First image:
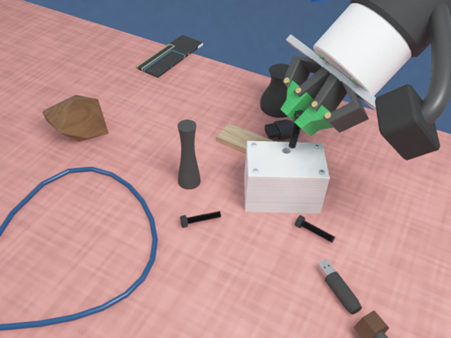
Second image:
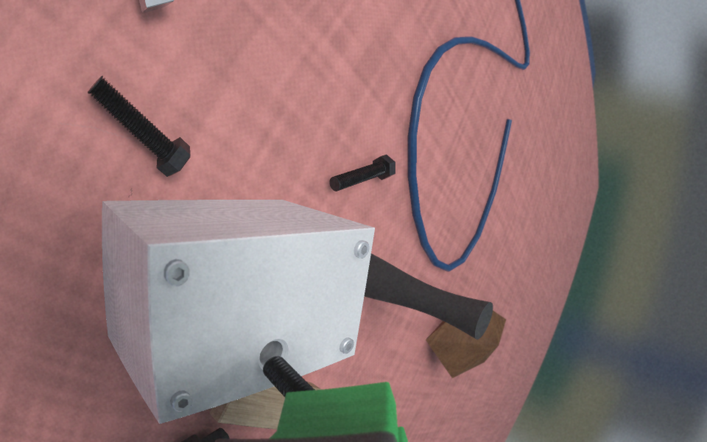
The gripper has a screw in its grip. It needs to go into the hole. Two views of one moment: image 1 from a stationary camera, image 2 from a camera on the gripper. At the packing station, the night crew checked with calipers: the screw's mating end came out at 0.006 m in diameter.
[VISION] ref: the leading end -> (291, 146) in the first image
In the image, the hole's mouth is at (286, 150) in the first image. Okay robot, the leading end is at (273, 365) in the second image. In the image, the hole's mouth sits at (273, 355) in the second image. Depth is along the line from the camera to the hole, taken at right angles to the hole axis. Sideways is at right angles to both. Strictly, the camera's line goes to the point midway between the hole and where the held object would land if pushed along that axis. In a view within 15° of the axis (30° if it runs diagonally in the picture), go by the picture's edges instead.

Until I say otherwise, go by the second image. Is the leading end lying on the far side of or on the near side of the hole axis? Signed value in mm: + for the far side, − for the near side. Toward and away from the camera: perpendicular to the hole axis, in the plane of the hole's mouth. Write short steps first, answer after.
The second image: leading end at (273, 365), hole at (273, 355)
The first image: leading end at (291, 146), hole at (286, 150)
Let g be the gap along the axis, d the offset away from the second image's camera, and s the offset downward in the second image
s ≈ 2.1 mm
In the second image it looks 1.4 mm out along the axis: 0.75 g + 0.66 d - 0.01 s = 1.4
In the first image it looks 3.9 mm across the axis (right is positive): -0.83 d + 0.56 s = 3.9
Solving: g = 4.8 mm, d = -3.3 mm
Answer: -3.3
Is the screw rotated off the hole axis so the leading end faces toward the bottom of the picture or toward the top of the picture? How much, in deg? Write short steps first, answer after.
Leading end at (273, 365)
10 mm back along its center line: (297, 391)
If it were straight, that would be at (301, 387)
The difference has a component of 5.5 px toward the bottom of the picture
At about 4.56 px/mm, that's 5.5 / 4.56 = 1.2 mm
Its back end leans asin(1.2 / 10) = 7° that way, so its leading end points toward the top of the picture
Answer: Up, 7°
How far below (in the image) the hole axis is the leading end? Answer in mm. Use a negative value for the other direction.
2.1
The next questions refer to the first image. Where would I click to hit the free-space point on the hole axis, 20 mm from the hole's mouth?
(289, 131)
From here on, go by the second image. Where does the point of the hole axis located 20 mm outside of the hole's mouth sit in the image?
(330, 396)
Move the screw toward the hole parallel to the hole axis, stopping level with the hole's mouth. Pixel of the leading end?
(261, 356)
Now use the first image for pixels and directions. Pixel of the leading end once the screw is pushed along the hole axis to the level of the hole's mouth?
(291, 150)
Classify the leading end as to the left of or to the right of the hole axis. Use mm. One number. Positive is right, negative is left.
3.9
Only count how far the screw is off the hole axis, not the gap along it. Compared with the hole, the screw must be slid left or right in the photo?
Left
